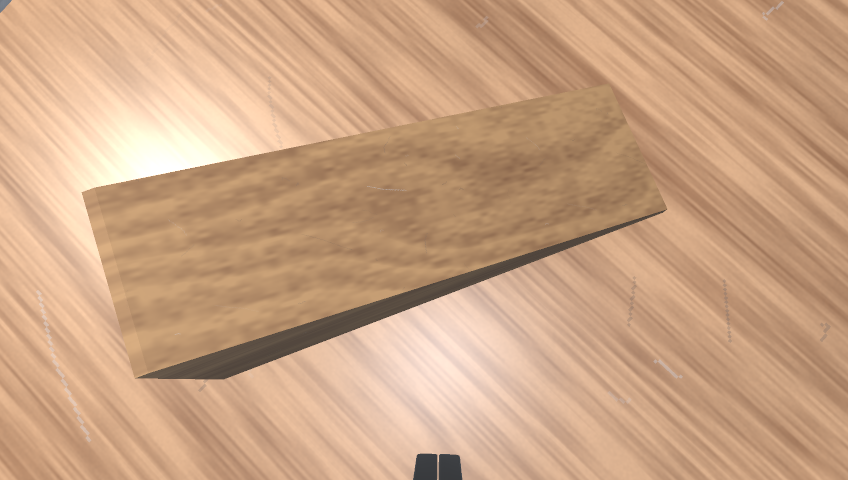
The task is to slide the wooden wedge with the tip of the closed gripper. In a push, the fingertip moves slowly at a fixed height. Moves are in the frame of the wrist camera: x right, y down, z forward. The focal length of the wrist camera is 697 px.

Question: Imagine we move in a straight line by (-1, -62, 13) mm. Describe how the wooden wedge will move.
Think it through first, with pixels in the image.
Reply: The push goes from (438, 469) to (431, 120).
In the image, it goes mostly up.
The center of mass is at (350, 238).
The push's line passes right of the center of mass.
Pushing up, right of the center of mass, turns it counterclockwise.
Answer: It slides, and turns counterclockwise by about 40° (seen from above).

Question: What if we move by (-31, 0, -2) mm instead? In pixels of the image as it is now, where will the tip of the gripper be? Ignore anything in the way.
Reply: (254, 473)

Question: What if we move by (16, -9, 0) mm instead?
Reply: (530, 419)

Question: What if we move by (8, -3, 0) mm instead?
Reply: (482, 454)
